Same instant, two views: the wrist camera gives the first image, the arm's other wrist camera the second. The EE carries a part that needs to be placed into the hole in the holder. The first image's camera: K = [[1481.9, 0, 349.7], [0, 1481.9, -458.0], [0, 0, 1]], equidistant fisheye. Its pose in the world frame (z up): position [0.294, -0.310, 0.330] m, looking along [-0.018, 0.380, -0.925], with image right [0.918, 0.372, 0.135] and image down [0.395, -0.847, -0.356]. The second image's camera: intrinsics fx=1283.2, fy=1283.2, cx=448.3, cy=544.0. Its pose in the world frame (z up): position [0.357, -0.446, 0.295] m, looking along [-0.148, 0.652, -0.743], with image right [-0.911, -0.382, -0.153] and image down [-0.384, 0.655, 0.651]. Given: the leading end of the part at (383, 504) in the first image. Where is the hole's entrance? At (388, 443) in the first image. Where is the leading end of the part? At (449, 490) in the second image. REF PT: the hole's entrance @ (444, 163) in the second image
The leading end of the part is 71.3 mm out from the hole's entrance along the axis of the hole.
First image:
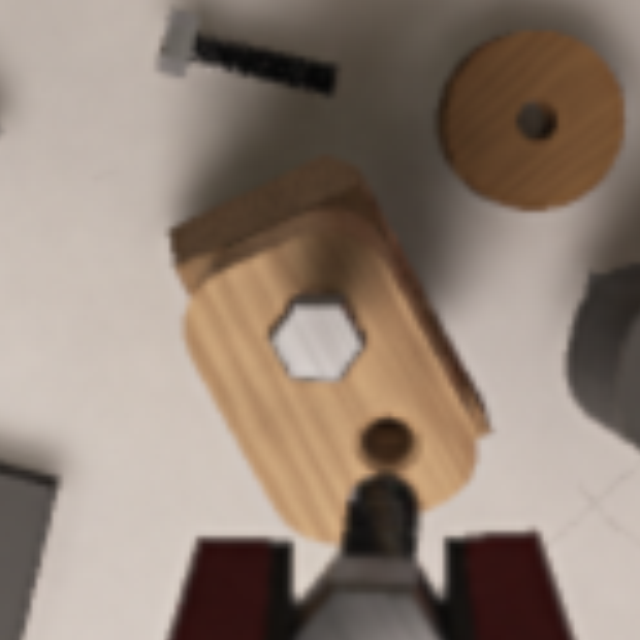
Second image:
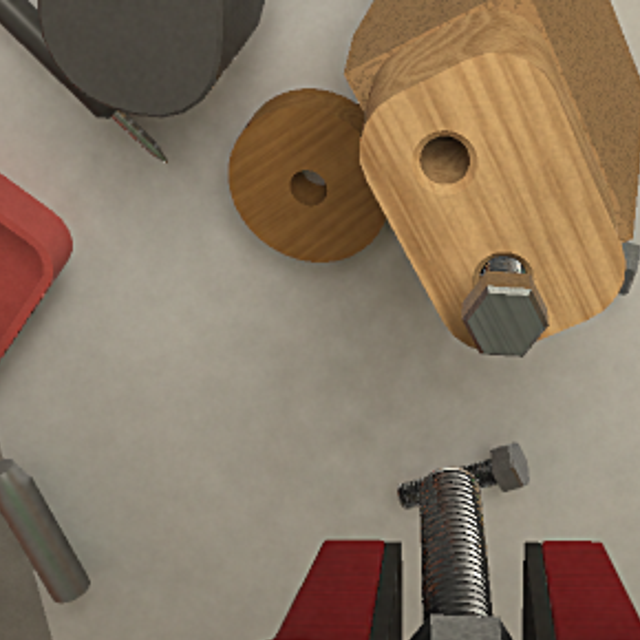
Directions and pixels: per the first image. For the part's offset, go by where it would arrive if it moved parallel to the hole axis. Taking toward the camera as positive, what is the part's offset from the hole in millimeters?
16 mm
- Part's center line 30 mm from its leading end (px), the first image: (372, 612)
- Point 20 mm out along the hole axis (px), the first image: (390, 483)
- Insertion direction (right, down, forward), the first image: [0.01, 0.29, 0.96]
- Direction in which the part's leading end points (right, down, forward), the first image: [0.05, 0.29, 0.95]
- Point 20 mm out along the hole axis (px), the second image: (442, 212)
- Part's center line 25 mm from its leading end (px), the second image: (457, 619)
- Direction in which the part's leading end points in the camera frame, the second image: [-0.03, -0.61, 0.79]
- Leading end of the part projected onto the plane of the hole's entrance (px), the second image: (454, 252)
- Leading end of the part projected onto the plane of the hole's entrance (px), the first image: (376, 350)
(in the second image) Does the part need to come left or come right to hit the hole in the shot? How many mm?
Left, 2 mm
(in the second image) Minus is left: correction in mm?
-2 mm
